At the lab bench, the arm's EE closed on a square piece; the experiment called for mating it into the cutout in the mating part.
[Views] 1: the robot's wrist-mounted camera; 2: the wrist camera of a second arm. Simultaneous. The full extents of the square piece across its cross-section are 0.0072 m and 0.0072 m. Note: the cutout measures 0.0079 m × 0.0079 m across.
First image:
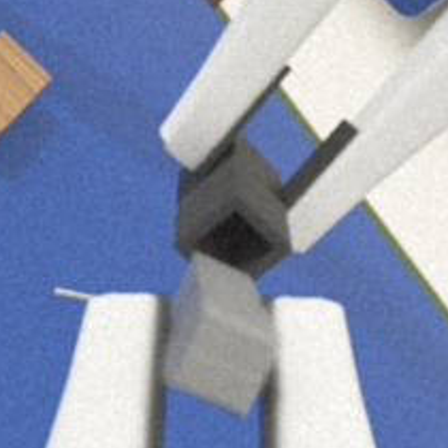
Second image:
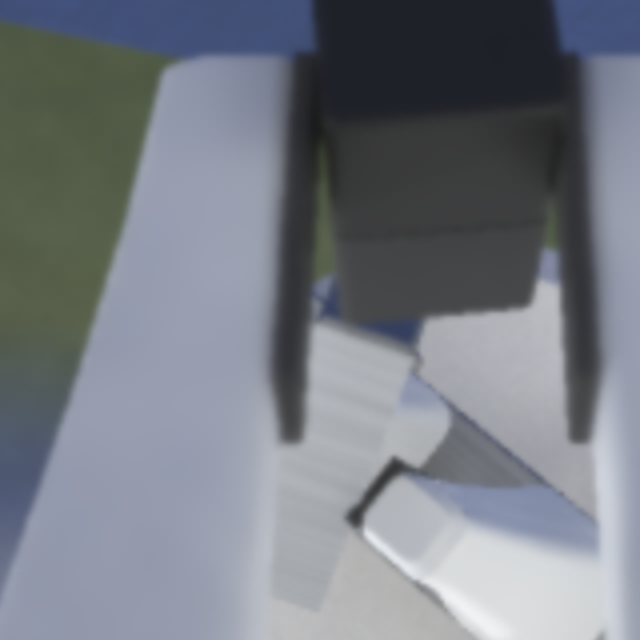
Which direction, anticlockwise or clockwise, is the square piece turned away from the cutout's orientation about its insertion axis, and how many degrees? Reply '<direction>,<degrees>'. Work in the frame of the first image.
anticlockwise,22
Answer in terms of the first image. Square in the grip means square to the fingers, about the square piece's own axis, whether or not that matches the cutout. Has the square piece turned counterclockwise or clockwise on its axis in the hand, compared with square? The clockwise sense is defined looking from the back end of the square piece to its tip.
clockwise
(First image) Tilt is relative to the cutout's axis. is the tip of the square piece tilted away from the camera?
yes
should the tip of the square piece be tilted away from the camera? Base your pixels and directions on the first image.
no
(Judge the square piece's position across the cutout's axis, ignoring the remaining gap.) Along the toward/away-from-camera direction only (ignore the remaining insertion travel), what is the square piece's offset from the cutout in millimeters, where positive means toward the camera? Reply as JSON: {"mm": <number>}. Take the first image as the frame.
{"mm": 2}
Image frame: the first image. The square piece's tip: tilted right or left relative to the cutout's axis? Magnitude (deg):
left, 2°
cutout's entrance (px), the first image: (233, 249)
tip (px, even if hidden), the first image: (209, 290)
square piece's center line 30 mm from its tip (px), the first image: (220, 349)
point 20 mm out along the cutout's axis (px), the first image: (237, 334)
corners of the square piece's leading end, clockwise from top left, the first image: (197, 256), (244, 278), (221, 324), (175, 302)
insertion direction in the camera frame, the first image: [0.00, -0.59, 0.80]
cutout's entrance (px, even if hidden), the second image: (428, 232)
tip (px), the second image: (379, 299)
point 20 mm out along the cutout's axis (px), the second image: (424, 351)
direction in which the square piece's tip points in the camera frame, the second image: [0.24, -0.70, -0.68]
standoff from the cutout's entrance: 13 mm
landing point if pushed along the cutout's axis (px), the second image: (376, 217)
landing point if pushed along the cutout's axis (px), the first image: (209, 239)
